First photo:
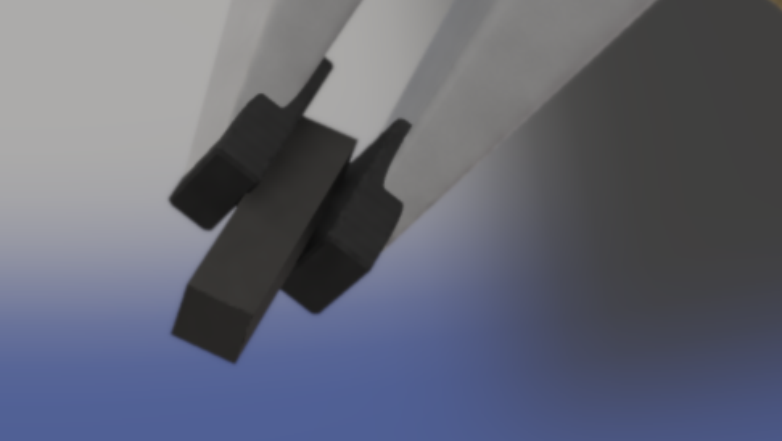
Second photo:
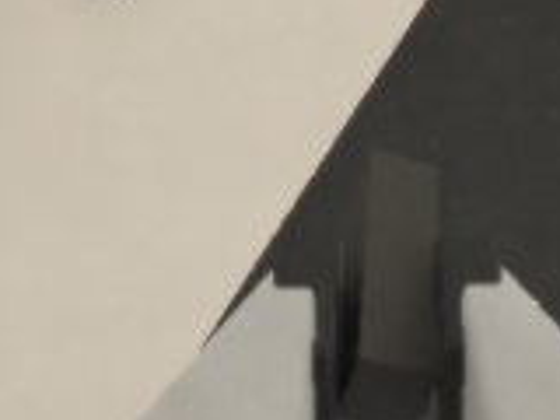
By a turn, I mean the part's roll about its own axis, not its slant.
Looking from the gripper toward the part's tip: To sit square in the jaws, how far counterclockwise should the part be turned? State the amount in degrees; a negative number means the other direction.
19
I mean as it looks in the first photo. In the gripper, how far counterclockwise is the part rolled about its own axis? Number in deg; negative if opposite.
19
